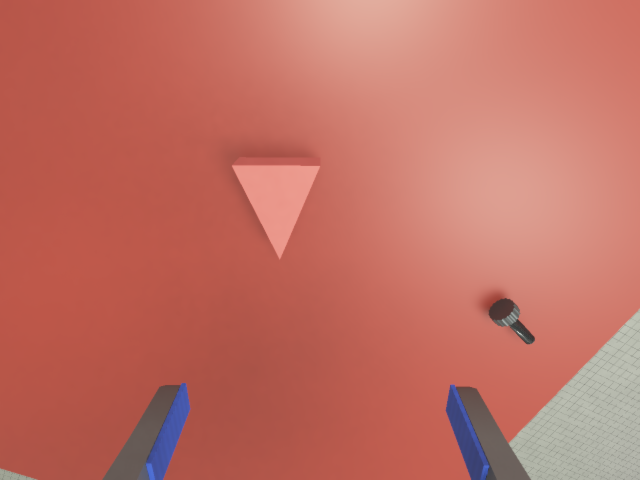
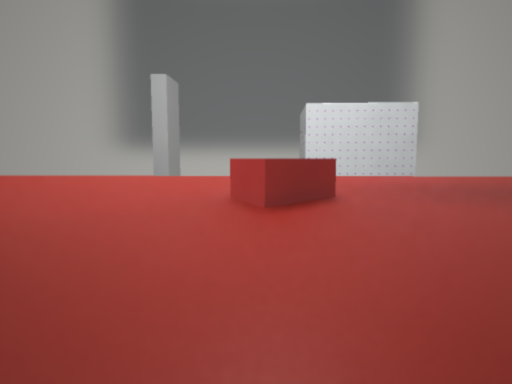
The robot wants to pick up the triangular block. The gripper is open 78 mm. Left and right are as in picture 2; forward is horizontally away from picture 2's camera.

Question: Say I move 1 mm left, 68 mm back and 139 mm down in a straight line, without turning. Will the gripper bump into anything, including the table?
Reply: Yes.
